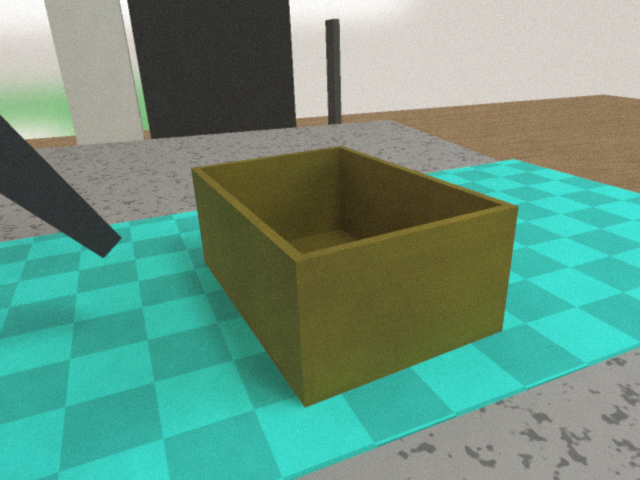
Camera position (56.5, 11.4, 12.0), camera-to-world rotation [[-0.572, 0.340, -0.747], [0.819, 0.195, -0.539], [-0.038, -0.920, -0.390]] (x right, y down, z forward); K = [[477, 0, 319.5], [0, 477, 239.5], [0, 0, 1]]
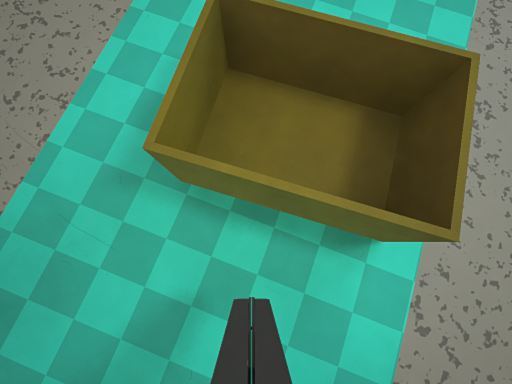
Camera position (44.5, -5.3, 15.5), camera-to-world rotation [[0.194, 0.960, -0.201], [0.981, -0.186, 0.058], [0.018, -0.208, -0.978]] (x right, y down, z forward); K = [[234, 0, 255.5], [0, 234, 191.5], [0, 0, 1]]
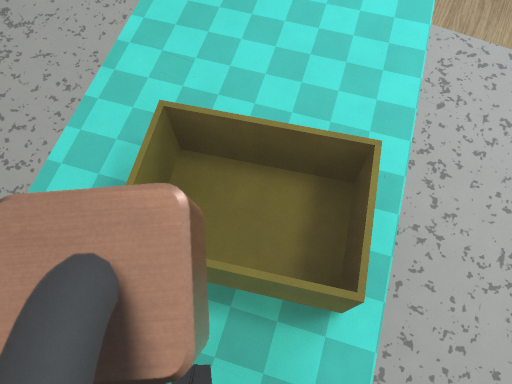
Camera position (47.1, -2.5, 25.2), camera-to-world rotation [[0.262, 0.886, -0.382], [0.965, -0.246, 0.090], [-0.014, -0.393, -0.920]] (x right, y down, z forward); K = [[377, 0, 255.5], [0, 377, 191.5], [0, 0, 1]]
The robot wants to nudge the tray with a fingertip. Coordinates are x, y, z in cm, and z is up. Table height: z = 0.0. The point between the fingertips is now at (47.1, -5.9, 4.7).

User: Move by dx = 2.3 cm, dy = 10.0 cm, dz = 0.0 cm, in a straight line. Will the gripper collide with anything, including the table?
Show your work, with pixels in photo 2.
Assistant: Path of the gripper's tip: (251, 305) to (491, 313)
Height above the table: 4.7 cm to 4.7 cm
Nothing is in the way.
Answer: No.

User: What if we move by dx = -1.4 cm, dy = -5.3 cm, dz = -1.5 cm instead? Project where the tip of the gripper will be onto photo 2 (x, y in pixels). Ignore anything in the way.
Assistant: (140, 290)
